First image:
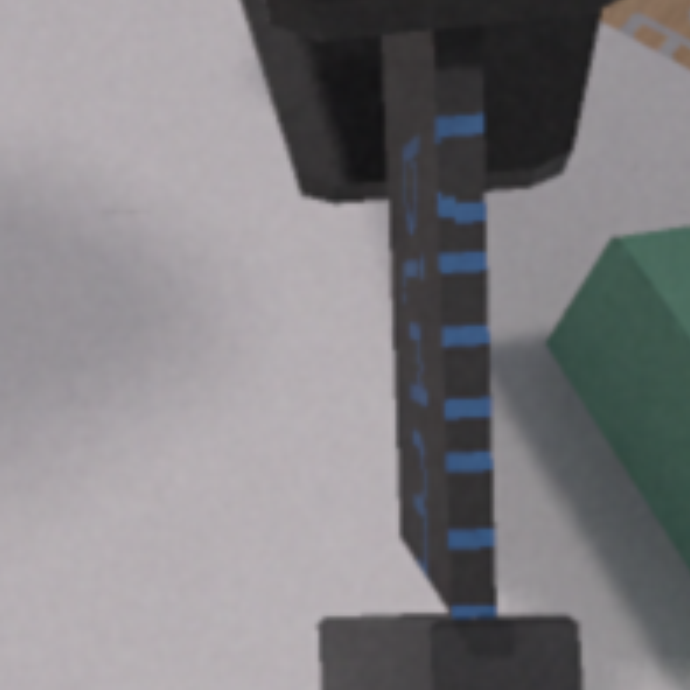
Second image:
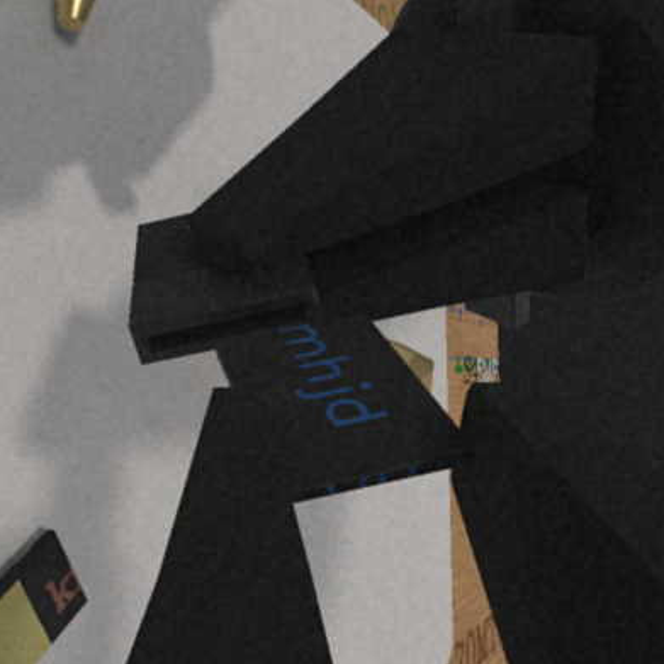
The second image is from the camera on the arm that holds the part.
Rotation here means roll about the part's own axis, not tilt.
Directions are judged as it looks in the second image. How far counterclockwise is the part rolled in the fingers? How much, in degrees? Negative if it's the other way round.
4

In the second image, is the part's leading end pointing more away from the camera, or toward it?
Away

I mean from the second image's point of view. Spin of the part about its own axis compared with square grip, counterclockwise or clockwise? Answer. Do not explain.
Counterclockwise
